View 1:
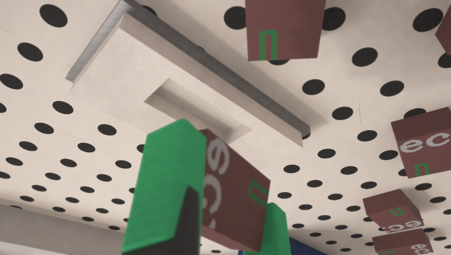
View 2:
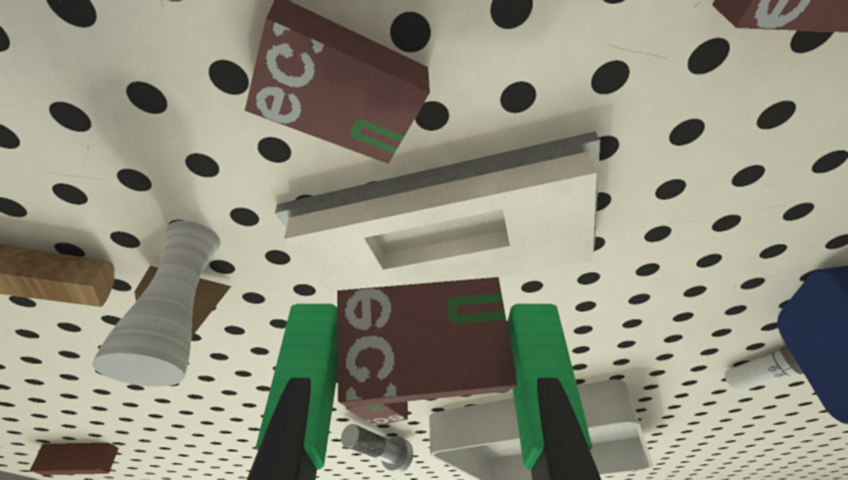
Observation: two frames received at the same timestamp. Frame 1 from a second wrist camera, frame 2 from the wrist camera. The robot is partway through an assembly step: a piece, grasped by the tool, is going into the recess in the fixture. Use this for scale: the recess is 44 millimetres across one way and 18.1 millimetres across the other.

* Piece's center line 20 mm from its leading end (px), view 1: (214, 221)
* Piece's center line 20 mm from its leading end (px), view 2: (426, 377)
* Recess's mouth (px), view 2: (438, 241)
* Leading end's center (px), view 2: (418, 291)
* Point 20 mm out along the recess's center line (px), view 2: (441, 294)
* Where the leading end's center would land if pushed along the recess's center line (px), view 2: (416, 199)
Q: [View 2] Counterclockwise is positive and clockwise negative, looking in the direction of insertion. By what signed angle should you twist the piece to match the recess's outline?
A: +15°
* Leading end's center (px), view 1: (228, 158)
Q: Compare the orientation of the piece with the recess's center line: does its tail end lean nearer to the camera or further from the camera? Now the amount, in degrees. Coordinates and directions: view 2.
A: Further, 14°
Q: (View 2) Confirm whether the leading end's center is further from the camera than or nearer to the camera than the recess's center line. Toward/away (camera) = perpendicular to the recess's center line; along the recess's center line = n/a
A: Nearer
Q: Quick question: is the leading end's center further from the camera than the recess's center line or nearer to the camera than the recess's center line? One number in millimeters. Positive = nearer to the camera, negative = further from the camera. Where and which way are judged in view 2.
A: +20
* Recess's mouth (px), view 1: (200, 116)
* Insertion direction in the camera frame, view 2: [-0.03, -0.77, 0.64]
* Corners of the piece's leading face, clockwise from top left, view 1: (178, 132), (208, 128), (270, 180), (243, 180)
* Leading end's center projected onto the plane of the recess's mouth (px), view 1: (231, 89)
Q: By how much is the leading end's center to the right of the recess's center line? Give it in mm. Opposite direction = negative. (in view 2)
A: -6
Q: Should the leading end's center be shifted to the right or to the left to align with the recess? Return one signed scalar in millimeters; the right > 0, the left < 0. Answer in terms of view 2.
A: +6
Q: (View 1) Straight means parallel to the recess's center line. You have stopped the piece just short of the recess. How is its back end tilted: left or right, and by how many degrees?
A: Left, 8°
